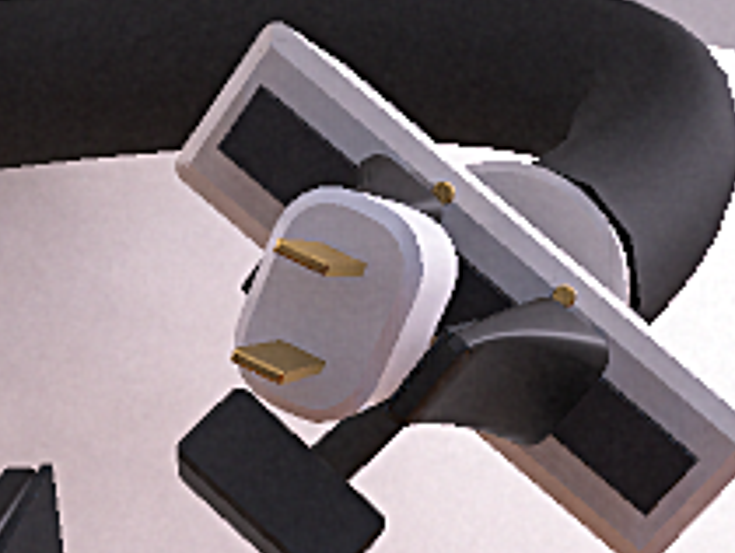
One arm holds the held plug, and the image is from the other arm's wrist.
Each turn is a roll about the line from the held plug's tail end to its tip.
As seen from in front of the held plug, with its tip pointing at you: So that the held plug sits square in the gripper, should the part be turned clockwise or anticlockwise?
clockwise
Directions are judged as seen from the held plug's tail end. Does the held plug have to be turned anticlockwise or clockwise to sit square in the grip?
anticlockwise
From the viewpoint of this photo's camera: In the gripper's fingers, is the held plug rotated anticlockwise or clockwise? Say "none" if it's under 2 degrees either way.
anticlockwise
